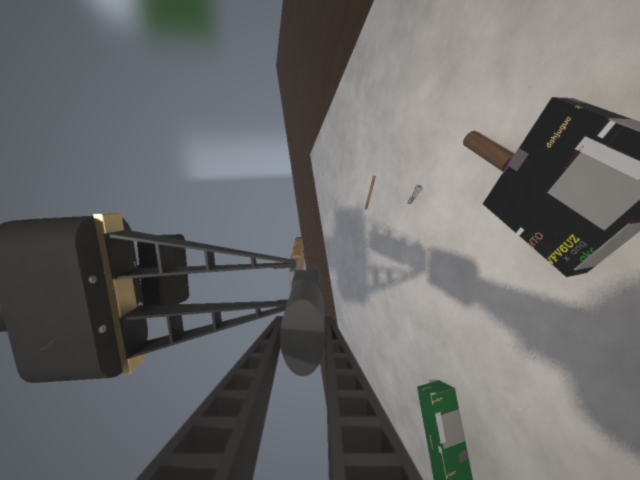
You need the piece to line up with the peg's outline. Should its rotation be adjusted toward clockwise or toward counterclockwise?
It should be adjusted toward counterclockwise.
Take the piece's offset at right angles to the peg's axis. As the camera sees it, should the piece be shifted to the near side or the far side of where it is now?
the near side
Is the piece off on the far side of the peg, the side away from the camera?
Yes
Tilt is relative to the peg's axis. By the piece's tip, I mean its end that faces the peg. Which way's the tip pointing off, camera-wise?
Toward the camera.
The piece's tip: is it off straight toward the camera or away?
Toward, by 2°.
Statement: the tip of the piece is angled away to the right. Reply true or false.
true
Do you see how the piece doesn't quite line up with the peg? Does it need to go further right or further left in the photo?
It needs to go further left.
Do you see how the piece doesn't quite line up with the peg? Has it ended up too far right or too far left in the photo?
It's ended up too far right.
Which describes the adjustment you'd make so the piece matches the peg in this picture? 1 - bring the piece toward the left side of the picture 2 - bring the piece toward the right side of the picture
1
